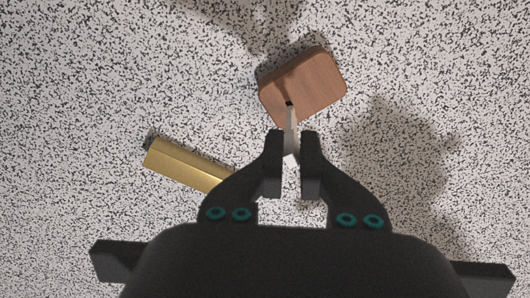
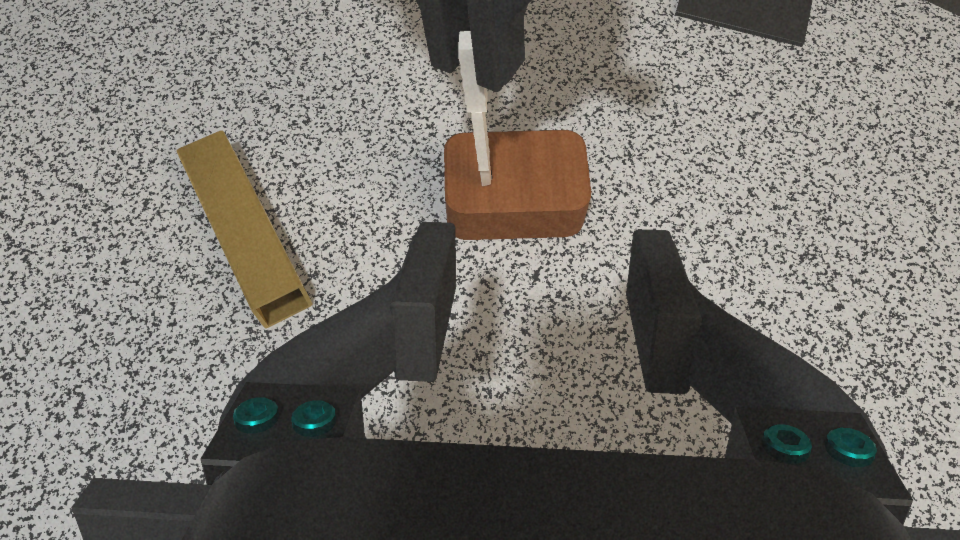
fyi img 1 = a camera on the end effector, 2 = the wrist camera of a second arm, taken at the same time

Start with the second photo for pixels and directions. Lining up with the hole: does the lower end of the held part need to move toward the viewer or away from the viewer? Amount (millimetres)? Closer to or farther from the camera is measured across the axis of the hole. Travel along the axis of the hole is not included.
3 mm away

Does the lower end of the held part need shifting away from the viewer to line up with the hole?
Yes

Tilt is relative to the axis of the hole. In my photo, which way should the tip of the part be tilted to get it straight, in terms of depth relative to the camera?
Away from the camera

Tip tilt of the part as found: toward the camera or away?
As found, the tip is tilted 2.1° toward the camera.

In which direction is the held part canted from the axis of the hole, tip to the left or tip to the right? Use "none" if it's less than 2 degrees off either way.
Right

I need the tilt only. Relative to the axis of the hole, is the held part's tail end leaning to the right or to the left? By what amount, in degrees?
4.7 degrees left

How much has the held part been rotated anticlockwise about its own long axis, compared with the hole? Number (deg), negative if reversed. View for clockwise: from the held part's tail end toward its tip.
-4.0
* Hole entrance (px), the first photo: [289, 104]
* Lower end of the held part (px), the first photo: [291, 108]
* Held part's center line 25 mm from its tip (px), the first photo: [291, 122]
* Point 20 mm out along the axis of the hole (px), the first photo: [292, 115]
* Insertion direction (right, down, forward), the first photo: [-0.01, -0.46, 0.89]
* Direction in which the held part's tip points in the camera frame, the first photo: [0.08, -0.47, 0.88]
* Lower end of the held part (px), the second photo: [486, 180]
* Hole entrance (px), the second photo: [486, 174]
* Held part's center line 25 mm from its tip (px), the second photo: [481, 139]
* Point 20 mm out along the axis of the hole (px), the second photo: [487, 144]
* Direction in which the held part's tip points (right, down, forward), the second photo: [0.08, 0.46, 0.89]
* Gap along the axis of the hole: 1 mm
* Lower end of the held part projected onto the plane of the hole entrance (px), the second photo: [486, 181]
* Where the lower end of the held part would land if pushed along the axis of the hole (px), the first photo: [291, 108]

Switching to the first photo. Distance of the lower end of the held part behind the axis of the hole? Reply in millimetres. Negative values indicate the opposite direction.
3

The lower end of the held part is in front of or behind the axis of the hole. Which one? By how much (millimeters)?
3 mm behind

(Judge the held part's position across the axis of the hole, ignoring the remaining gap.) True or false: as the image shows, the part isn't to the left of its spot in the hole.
True

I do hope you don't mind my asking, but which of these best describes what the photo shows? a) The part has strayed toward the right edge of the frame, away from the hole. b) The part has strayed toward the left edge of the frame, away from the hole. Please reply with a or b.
a
